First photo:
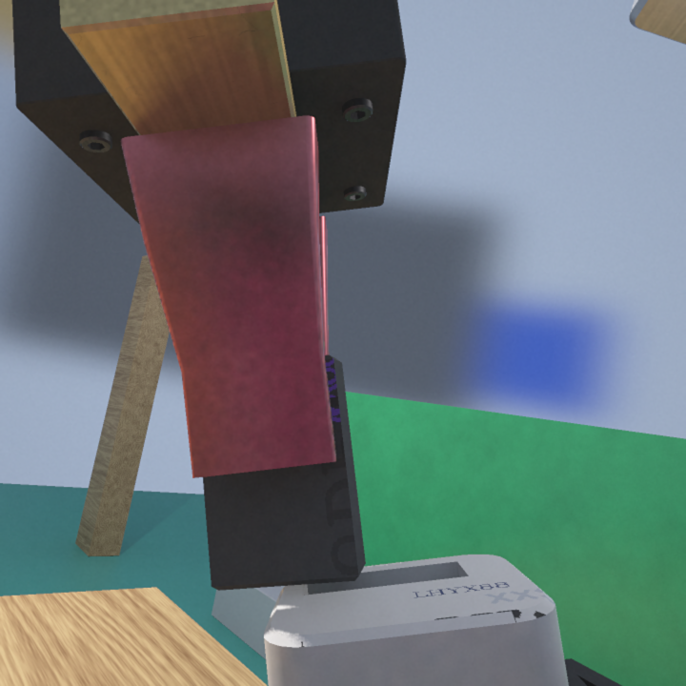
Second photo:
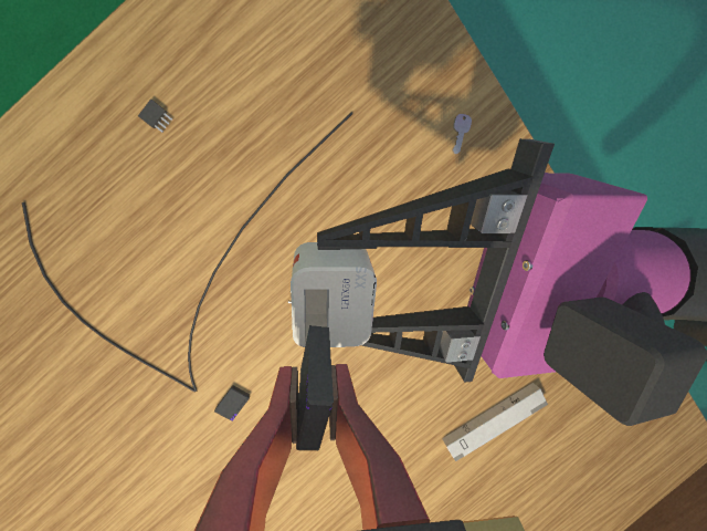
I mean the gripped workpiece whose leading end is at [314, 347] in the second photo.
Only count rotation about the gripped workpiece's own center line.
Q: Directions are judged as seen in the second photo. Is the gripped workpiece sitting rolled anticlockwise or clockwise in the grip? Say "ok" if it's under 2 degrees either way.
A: clockwise
